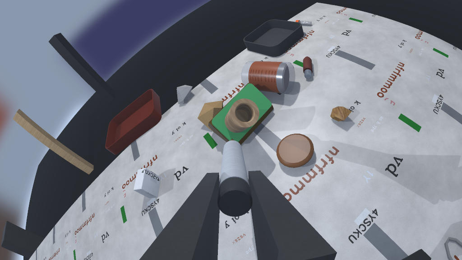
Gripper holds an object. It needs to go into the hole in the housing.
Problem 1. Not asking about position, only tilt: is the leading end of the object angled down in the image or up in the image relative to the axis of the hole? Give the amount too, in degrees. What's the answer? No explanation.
Up, 17°
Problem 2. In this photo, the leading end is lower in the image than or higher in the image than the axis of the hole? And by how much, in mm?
Lower, 31.7 mm
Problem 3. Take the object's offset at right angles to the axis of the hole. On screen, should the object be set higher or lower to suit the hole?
higher
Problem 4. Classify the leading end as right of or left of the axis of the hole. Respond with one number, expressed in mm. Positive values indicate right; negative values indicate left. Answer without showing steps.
-15.6
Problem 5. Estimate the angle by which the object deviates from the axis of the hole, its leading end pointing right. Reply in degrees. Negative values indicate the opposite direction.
7
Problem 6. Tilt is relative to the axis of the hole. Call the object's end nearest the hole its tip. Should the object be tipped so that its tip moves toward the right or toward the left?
Its tip should move toward the left.
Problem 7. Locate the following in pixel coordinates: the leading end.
(232, 139)
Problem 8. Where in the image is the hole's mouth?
(245, 112)
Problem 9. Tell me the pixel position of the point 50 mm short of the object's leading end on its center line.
(232, 152)
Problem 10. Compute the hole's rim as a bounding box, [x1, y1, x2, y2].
[235, 103, 253, 121]
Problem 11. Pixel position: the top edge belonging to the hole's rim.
(244, 103)
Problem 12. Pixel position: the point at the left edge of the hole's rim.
(235, 112)
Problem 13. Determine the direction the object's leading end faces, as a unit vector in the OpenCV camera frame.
[0.00, -0.18, 0.98]
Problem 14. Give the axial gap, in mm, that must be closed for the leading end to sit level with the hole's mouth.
Unclear from this far: roughly 0 to 20 mm. A closer look would settle it.
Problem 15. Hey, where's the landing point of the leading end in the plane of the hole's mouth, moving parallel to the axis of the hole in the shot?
(231, 139)
